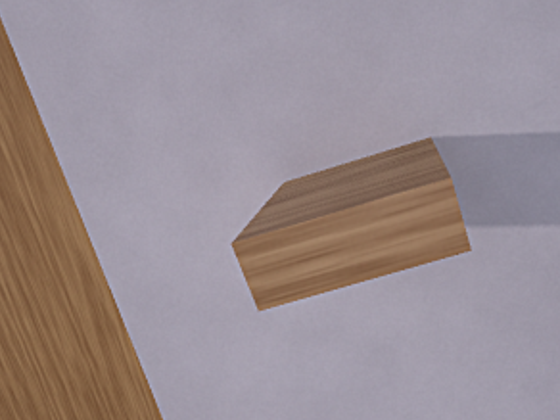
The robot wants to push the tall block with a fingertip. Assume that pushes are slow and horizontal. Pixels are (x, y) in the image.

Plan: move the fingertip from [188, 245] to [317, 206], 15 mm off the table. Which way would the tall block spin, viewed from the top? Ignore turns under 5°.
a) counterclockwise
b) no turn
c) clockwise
b
